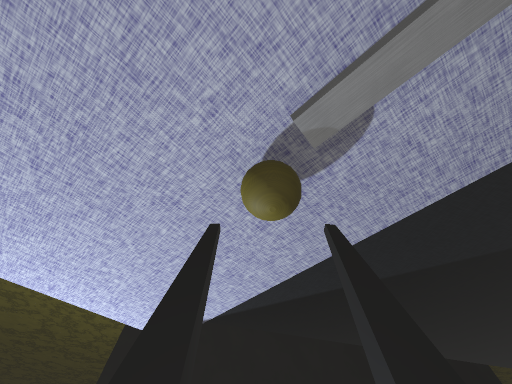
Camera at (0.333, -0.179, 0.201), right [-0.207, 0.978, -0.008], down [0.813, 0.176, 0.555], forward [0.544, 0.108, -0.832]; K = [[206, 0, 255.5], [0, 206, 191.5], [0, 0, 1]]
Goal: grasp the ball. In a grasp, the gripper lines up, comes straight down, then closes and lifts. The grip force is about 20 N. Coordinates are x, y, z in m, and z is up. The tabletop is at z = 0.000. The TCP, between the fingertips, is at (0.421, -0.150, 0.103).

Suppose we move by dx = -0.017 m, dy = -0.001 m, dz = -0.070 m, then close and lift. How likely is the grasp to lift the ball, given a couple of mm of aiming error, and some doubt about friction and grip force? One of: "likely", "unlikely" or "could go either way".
unlikely

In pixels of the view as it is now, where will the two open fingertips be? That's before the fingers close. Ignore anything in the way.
(233, 156) and (309, 157)

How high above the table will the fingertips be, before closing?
0.032 m
